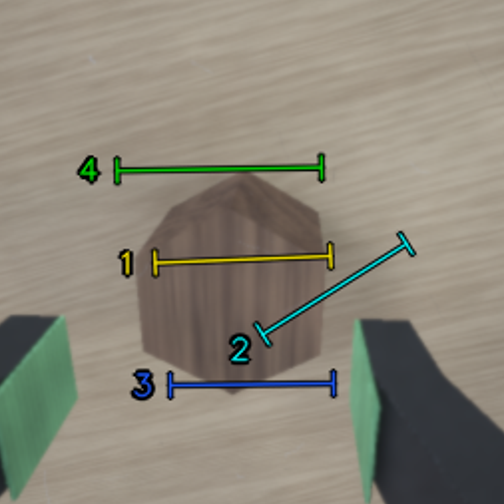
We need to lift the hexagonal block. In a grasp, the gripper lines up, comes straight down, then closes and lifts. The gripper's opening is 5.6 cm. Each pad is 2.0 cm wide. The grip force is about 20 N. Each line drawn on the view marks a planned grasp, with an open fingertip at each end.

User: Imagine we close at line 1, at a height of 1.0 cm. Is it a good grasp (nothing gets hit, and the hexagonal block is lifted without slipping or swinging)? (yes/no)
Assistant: yes
